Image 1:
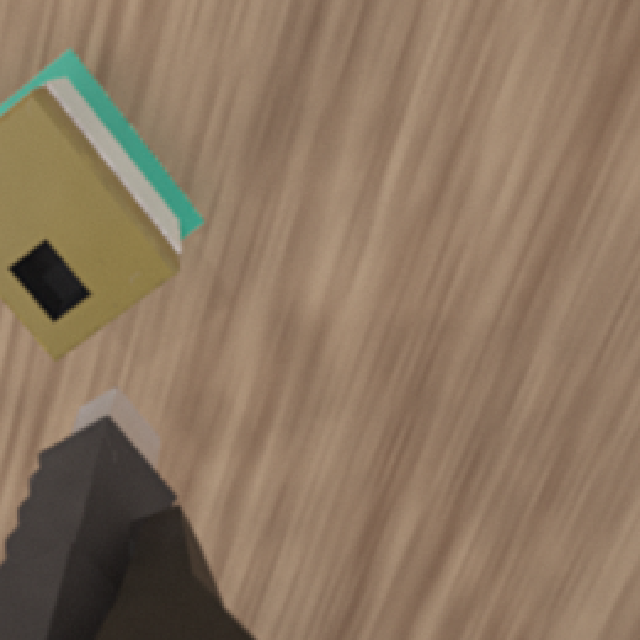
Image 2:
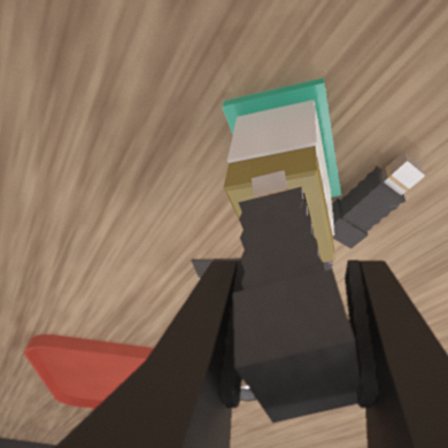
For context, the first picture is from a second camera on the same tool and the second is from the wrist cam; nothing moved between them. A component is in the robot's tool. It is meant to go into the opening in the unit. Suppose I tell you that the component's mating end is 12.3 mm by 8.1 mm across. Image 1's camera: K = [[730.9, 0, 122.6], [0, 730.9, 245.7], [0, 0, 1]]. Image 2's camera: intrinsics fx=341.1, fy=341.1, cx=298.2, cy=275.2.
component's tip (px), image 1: (120, 421)
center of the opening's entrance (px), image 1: (49, 281)
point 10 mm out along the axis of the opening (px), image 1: (41, 297)
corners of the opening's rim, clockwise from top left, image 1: (7, 268), (46, 238), (92, 294), (53, 323)
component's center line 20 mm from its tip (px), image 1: (101, 504)
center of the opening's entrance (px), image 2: (294, 211)
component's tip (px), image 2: (273, 194)
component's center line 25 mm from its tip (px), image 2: (285, 260)
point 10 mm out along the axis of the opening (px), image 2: (294, 231)
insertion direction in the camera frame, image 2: [0.00, -0.78, 0.62]
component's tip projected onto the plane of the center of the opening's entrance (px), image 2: (276, 150)
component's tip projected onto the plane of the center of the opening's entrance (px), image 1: (125, 371)

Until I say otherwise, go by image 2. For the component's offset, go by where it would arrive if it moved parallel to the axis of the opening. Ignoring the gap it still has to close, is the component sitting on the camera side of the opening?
Yes

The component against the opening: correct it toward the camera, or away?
away

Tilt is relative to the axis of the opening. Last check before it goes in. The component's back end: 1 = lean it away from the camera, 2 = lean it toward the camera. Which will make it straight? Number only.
1

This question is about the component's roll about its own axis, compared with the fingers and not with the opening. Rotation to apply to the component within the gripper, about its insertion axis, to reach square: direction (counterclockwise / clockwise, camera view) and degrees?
clockwise, 10.8°

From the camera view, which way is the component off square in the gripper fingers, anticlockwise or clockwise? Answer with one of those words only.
anticlockwise

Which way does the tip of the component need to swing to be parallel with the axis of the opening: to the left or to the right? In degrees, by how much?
right, 8.1°
